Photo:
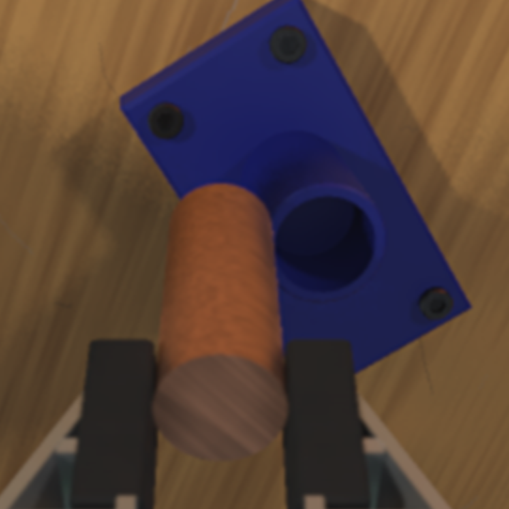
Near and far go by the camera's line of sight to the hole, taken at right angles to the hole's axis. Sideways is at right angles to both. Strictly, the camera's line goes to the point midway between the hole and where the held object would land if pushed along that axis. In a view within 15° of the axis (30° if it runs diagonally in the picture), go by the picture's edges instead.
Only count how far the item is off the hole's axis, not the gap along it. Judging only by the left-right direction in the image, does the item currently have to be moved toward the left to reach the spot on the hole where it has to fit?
No

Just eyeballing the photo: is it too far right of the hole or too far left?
It's too far left.

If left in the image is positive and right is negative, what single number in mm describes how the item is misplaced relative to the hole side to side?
+13.0 mm

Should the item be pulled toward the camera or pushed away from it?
pushed

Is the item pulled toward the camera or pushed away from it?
pulled

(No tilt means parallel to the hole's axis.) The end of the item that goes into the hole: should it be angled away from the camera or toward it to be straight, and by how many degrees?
Away from the camera, 7°

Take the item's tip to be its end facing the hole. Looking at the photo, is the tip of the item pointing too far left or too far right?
It's pointing too far right.
